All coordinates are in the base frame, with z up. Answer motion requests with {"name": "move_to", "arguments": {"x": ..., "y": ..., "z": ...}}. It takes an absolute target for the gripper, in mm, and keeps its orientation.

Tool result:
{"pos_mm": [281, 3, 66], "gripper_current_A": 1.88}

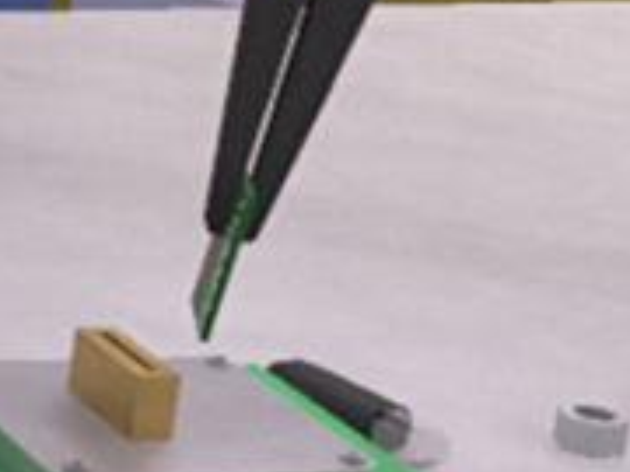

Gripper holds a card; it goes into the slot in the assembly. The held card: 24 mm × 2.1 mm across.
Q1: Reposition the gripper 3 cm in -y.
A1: {"name": "move_to", "arguments": {"x": 281, "y": -27, "z": 66}}
